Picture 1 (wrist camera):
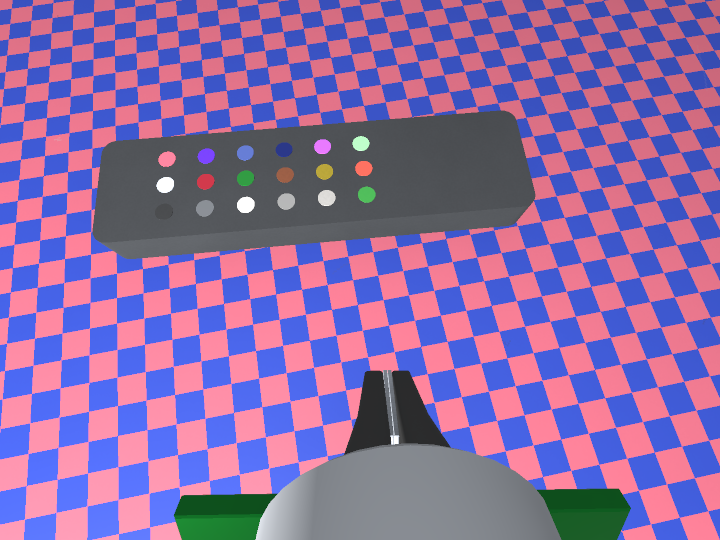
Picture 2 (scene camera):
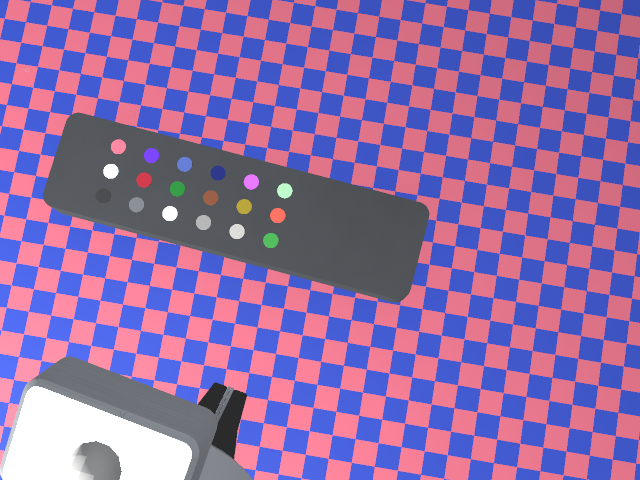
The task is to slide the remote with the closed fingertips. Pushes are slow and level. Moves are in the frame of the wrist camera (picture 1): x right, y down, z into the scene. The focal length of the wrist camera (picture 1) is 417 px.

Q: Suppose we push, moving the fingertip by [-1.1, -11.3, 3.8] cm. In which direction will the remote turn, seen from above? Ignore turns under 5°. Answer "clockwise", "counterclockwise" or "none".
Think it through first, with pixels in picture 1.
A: The push goes from [386, 380] to [356, 106].
In picture 1, it goes mostly up.
The center of mass is at [317, 184]. Projected to the push's height, it's at [316, 180].
The push's line passes right of the center of mass.
Pushing up, right of the center of mass, turns it counterclockwise.
Answer: counterclockwise

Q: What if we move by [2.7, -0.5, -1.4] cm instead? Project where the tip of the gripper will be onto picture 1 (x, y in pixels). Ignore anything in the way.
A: [473, 377]
